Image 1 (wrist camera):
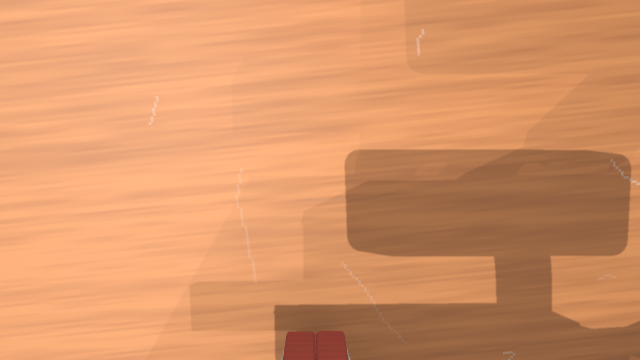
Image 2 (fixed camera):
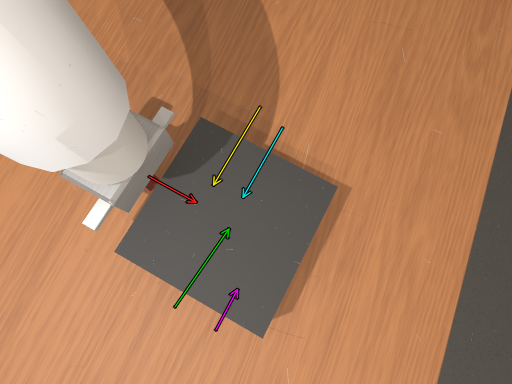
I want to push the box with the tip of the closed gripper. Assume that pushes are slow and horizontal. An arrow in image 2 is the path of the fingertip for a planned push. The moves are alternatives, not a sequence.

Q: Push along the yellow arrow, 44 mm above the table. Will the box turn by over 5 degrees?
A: Yes

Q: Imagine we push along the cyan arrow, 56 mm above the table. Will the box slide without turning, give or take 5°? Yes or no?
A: Yes

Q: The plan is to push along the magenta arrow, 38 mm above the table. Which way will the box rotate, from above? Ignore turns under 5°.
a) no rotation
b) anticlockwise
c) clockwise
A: b
